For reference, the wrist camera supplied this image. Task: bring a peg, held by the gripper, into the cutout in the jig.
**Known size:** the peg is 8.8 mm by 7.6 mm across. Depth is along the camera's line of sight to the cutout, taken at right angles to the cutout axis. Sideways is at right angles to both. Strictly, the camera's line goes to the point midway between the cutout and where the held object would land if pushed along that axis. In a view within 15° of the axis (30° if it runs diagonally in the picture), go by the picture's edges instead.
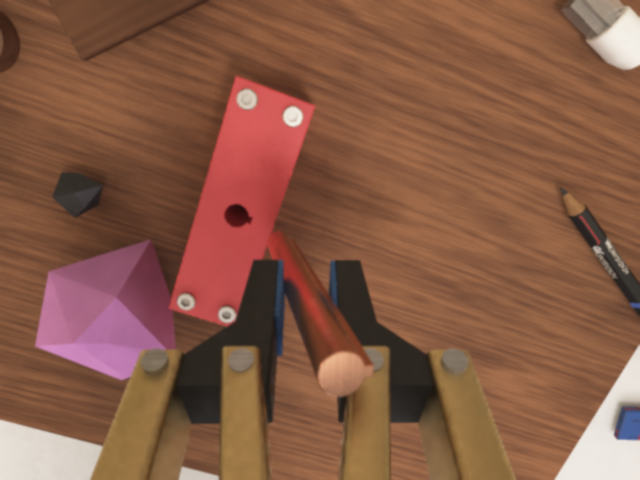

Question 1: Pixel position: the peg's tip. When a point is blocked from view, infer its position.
(278, 242)
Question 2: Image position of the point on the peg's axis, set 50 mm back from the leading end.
(304, 295)
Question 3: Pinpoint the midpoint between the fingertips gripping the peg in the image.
(306, 281)
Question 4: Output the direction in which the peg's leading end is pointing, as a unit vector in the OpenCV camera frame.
[-0.20, -0.23, 0.95]
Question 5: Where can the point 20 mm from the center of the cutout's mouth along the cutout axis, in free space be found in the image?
(225, 232)
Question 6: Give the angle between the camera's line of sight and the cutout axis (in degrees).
17°
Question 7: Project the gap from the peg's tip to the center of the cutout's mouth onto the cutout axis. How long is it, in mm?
5 mm
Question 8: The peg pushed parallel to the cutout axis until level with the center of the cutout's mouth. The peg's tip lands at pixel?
(279, 238)
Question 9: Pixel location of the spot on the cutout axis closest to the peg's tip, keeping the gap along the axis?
(234, 219)
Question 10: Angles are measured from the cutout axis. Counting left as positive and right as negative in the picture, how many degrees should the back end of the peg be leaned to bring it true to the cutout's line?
8°
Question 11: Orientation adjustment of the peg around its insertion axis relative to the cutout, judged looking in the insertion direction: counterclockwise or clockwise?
clockwise
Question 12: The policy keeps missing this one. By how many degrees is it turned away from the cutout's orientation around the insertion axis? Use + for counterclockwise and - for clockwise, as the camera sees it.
19°
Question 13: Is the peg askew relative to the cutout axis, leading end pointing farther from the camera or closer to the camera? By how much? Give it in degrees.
farther, 7°
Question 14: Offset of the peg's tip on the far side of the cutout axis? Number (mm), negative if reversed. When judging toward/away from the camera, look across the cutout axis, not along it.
1
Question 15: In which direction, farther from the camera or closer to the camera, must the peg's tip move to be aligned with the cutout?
closer
